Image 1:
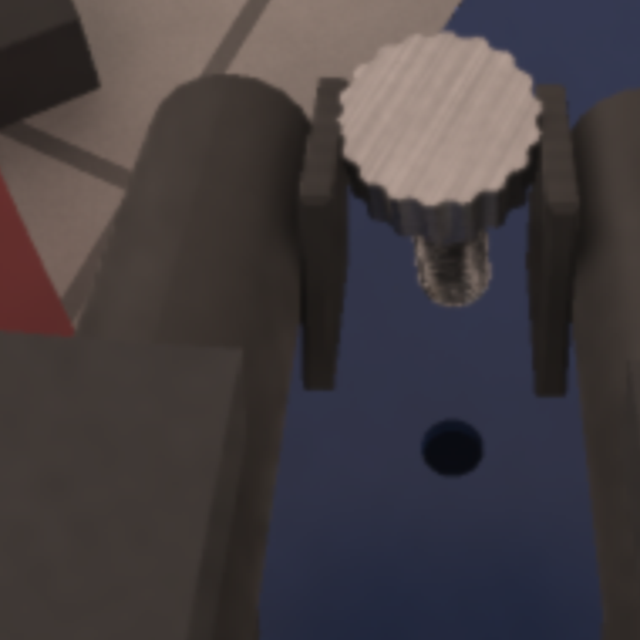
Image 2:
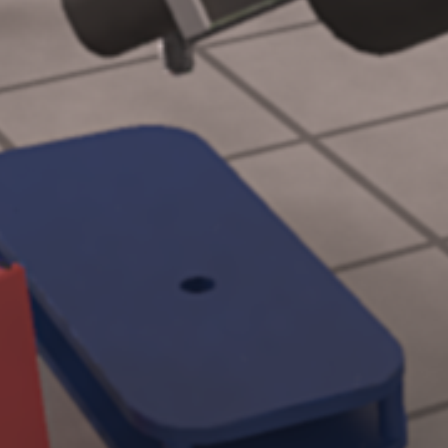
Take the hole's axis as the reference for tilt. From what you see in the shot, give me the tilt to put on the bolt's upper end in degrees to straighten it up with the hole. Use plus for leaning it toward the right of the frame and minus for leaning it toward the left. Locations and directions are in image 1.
2°

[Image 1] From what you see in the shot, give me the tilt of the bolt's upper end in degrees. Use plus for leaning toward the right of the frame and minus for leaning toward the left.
-2°
